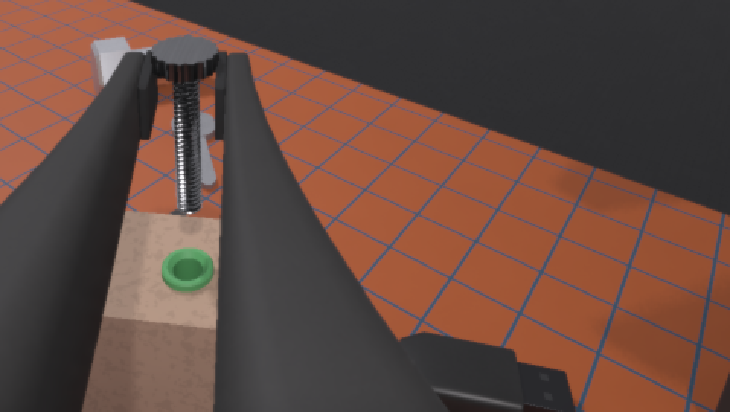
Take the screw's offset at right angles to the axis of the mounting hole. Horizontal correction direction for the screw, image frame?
left

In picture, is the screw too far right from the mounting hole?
Yes

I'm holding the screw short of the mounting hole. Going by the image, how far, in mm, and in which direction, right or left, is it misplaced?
1 mm, right

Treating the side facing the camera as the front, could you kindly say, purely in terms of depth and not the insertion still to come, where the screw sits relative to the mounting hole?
Behind it
